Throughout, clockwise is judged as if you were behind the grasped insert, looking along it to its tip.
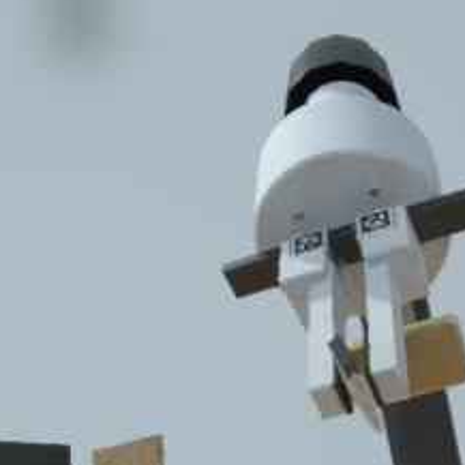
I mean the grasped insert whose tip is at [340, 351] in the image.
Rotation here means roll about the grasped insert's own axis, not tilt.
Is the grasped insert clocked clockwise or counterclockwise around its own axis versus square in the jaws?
clockwise
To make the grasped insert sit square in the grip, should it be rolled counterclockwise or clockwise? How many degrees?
19.0 deg counterclockwise
